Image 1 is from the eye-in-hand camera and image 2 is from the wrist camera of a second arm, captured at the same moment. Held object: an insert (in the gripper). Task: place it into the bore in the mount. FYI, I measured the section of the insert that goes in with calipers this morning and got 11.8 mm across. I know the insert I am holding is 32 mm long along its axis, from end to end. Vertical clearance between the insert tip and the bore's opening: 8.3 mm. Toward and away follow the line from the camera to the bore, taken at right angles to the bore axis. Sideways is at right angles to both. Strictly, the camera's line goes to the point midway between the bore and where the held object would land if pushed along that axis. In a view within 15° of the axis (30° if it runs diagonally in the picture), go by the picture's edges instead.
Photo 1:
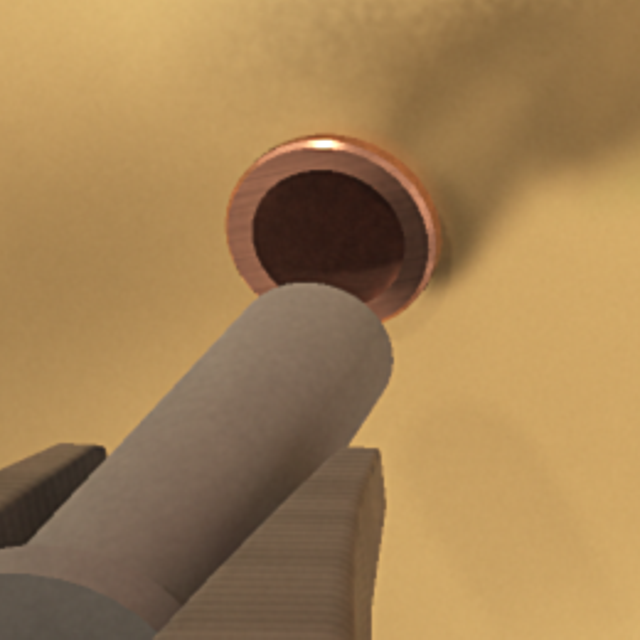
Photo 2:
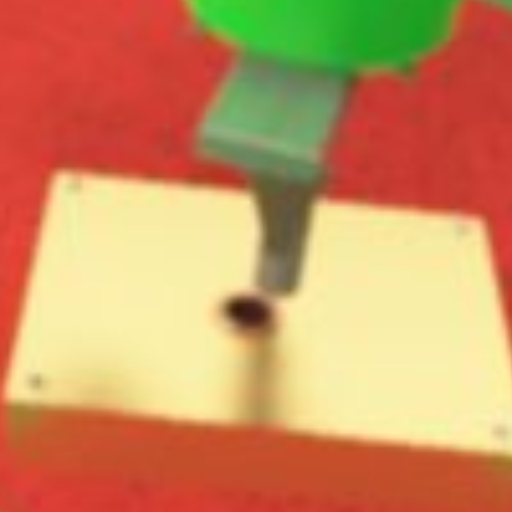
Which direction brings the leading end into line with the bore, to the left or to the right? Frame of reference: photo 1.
left
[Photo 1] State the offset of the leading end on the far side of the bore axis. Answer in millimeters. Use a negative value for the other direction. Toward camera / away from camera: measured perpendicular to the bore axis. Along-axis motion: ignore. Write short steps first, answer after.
Photo 1: leading end at [313, 353], bore at [328, 239]
Photo 2: leading end at [276, 283], bore at [248, 311]
Let g be the gap along the axis, d the offset away from photo 1's camera, and s the offset to the right in photo 1
s ≈ 4.9 mm
In photo 1 it looks 6.6 mm out along the axis: 0.58 g + 0.81 d - 0.03 s = 6.6
In photo 2 it looks 7.2 mm out along the axis: 0.78 g - 0.48 d + 0.4 s = 7.2
Solving: g = 8.2 mm, d = 2.4 mm
So: 2.4
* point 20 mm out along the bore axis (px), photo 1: [191, 384]
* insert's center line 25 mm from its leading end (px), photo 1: [119, 601]
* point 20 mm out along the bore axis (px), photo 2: [259, 242]
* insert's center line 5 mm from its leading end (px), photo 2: [279, 266]
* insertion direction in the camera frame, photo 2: [-0.11, 0.85, 0.51]
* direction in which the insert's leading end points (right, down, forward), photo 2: [-0.11, 0.86, 0.50]
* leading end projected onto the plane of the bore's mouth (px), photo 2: [271, 311]
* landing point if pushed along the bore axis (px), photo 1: [360, 297]
